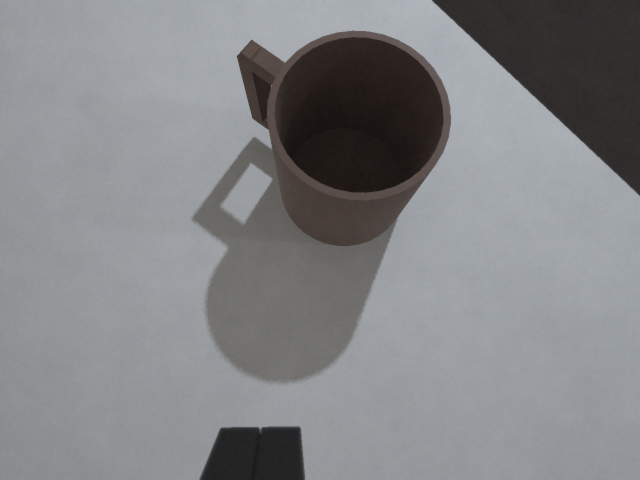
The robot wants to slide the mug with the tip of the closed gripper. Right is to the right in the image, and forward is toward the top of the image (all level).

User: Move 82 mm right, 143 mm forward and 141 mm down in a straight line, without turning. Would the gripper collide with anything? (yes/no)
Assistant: yes
